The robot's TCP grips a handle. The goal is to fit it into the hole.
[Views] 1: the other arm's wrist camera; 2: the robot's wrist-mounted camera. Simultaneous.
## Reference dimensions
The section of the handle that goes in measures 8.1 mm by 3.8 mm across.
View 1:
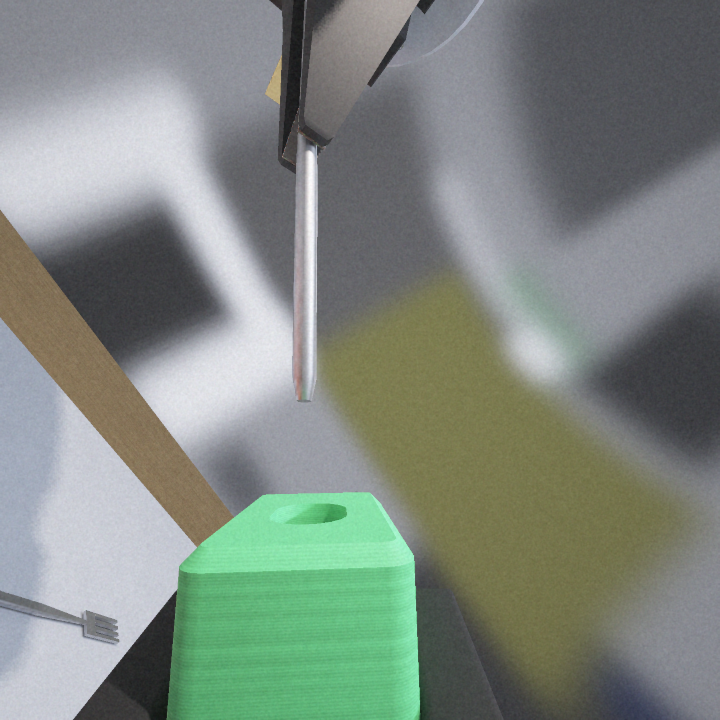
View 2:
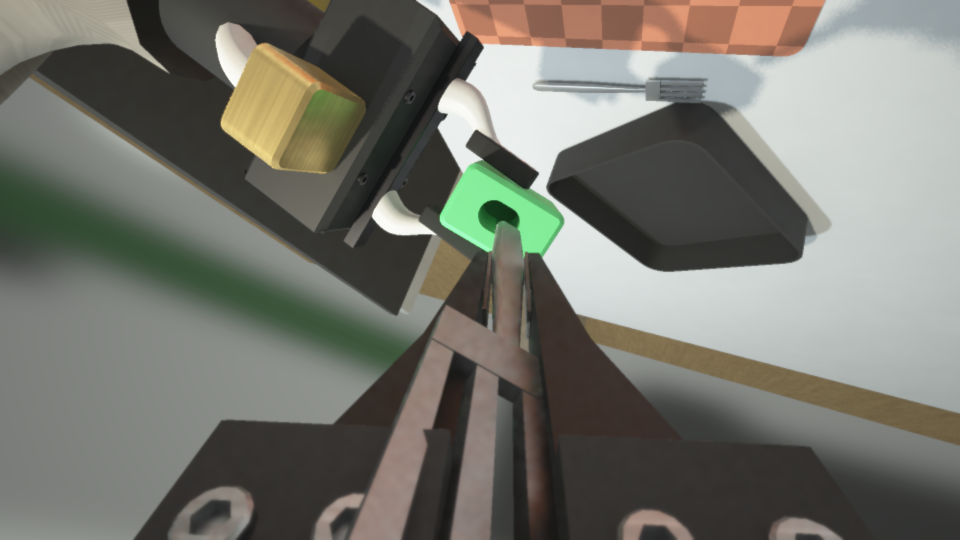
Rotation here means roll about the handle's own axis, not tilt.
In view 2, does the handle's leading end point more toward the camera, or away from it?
away
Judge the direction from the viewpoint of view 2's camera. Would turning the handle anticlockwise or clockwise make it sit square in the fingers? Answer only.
anticlockwise
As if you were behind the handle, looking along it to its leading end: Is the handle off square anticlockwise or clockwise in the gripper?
clockwise
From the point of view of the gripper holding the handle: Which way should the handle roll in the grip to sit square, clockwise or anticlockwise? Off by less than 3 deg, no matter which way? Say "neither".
anticlockwise
